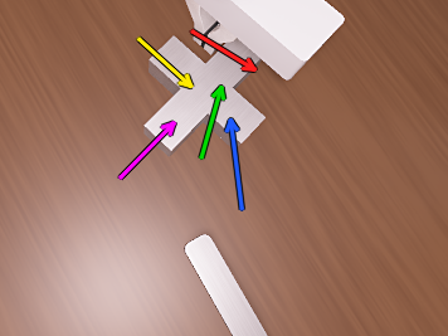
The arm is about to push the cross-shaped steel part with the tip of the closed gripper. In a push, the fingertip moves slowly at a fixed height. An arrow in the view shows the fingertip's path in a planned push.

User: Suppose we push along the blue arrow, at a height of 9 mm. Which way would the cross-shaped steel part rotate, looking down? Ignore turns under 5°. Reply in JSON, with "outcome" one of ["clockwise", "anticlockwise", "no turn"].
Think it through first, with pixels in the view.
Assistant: The push goes from (241, 208) to (230, 120).
In the view, it goes mostly up.
The center of mass is at (204, 93).
The push's line passes right of the center of mass.
Pushing up, right of the center of mass, turns it counterclockwise.
Answer: {"outcome": "anticlockwise"}
